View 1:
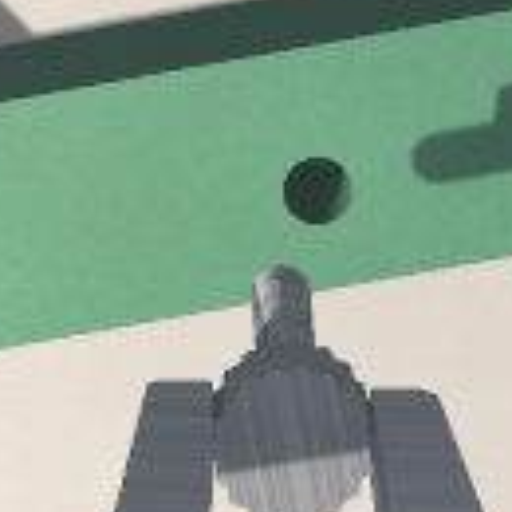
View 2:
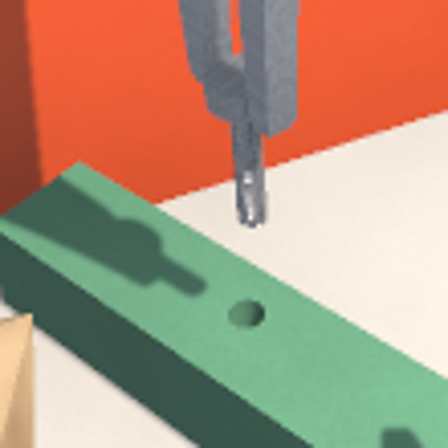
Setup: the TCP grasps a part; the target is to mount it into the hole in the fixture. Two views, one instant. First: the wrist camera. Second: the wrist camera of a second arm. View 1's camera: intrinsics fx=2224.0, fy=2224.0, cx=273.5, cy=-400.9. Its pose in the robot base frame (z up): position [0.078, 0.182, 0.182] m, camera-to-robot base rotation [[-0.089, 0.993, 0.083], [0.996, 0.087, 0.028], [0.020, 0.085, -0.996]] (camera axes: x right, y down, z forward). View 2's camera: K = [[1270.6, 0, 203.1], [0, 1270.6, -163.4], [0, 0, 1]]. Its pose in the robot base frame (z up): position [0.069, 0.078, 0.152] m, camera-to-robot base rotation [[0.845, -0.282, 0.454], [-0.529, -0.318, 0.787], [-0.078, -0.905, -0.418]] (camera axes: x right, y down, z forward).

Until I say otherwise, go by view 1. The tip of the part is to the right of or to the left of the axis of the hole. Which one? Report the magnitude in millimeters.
3 mm left
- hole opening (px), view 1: [317, 190]
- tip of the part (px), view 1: [281, 291]
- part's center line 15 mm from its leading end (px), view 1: [287, 388]
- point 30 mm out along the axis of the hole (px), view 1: [336, 357]
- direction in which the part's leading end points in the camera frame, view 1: [-0.02, -0.09, 1.00]
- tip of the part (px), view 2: [252, 218]
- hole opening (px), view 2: [246, 314]
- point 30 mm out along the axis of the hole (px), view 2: [232, 141]
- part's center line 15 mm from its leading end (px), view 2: [245, 125]
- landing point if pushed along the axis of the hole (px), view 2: [261, 327]
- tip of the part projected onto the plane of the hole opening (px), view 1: [275, 191]
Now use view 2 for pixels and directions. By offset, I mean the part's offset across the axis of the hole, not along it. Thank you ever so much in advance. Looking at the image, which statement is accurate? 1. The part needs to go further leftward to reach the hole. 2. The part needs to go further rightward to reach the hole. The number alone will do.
1
